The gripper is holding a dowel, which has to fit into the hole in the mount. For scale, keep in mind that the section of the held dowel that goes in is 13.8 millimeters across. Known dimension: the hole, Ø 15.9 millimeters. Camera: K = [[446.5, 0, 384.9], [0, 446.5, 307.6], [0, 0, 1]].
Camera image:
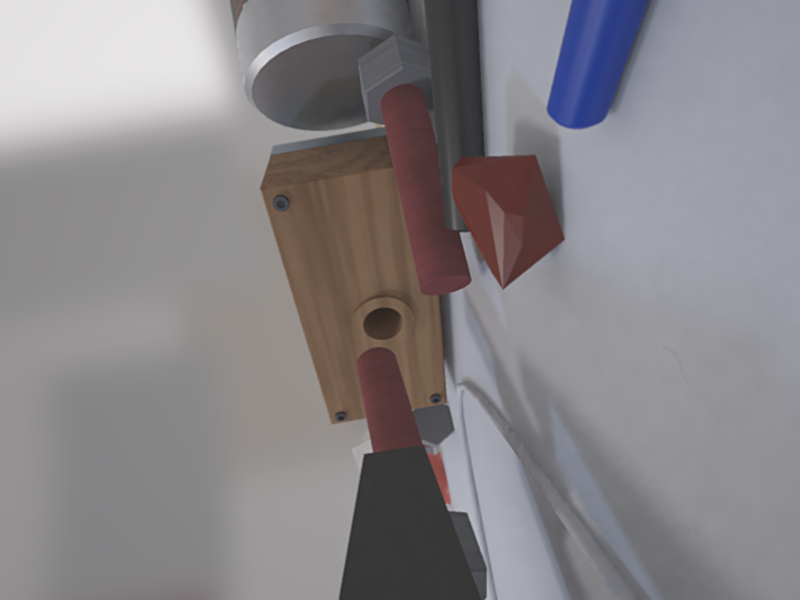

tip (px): [376, 363]
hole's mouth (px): [383, 324]
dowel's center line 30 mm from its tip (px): [393, 431]
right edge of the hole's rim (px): [403, 320]
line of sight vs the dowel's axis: 42°
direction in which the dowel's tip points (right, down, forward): [-0.18, -0.55, 0.82]
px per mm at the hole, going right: 2.5
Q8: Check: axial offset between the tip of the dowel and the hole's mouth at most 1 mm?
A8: no
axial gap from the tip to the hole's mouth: 26.5 mm
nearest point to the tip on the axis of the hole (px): [392, 369]
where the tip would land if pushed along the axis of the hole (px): [369, 318]
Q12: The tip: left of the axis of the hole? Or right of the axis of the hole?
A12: left
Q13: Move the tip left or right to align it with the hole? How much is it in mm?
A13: right, 4.9 mm
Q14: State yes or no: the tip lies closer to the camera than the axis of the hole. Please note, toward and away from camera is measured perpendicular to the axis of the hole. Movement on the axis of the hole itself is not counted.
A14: yes
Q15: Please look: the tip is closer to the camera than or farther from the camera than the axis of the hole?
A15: closer
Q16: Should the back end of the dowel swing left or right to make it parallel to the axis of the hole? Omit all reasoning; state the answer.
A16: left
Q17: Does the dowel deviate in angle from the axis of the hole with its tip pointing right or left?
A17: left
